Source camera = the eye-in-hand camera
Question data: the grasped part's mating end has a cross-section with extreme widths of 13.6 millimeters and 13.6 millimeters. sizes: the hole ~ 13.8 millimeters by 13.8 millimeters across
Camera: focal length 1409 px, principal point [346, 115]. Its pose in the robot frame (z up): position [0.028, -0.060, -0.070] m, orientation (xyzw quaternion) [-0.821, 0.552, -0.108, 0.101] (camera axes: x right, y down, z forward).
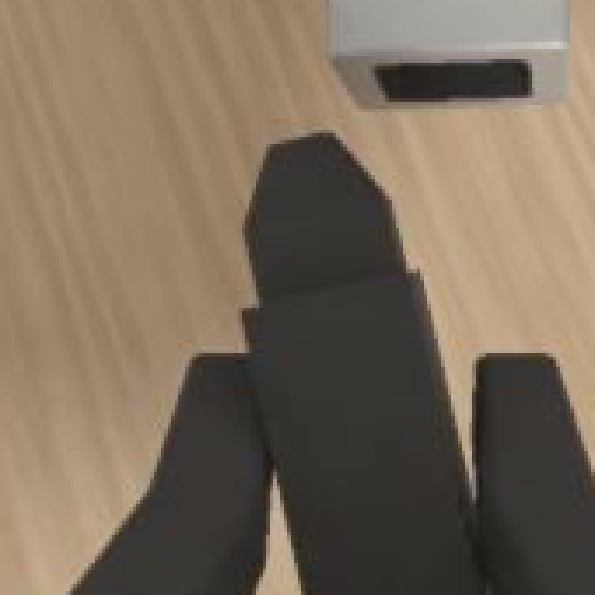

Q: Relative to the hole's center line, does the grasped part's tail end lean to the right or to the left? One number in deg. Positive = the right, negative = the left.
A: 13.1

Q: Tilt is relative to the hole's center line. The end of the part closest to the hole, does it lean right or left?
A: It leans left.

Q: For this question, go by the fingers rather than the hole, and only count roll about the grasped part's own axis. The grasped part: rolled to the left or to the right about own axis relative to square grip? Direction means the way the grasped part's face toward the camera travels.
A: Left

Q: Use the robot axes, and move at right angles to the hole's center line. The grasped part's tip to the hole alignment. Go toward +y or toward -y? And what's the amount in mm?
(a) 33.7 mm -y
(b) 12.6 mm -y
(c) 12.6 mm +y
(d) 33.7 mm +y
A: b

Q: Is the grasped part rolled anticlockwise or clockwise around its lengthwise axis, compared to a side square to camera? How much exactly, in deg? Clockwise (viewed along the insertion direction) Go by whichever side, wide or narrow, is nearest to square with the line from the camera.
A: Anticlockwise, 6.3°

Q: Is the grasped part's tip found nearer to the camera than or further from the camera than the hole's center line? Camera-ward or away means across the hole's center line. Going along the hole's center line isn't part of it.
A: Further

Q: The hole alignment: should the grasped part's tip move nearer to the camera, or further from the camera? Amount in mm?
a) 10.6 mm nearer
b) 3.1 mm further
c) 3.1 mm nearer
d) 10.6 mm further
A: a

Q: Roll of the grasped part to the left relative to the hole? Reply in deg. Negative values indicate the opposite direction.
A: -1.9

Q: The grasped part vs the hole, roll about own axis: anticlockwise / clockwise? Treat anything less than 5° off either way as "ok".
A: ok

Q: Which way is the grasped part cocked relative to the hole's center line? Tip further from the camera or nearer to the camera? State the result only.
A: Nearer

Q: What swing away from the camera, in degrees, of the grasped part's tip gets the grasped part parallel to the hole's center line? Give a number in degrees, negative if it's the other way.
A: 6.0

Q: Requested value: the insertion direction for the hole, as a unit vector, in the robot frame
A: [0.93, 0.37, 0.06]

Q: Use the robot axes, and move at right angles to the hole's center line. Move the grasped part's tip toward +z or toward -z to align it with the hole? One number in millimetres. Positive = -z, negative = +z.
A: -11.8
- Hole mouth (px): [454, 82]
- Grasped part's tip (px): [302, 140]
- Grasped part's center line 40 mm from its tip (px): [397, 553]
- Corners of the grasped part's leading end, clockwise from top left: [266, 145], [329, 129], [337, 135], [276, 150]
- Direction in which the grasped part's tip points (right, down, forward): [-0.23, -0.97, 0.13]
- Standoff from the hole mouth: 3.1 mm
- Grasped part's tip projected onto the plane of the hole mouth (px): [302, 109]
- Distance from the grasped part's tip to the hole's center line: 17.8 mm
